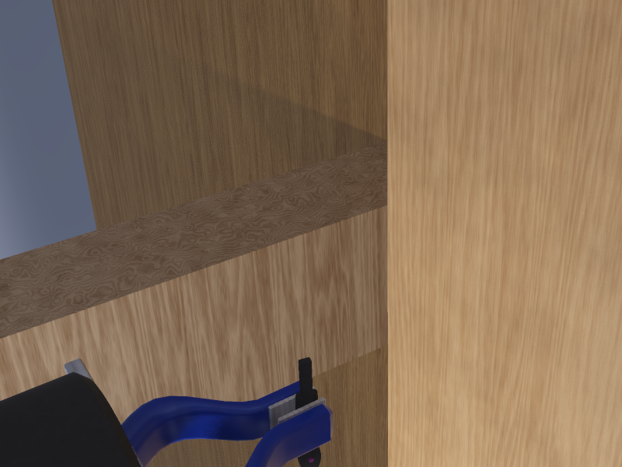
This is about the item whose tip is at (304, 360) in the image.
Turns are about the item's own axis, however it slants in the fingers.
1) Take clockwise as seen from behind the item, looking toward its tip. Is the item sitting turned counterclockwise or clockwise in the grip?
Counterclockwise

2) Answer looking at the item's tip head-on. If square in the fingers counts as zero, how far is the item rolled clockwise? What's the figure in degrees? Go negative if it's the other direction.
12
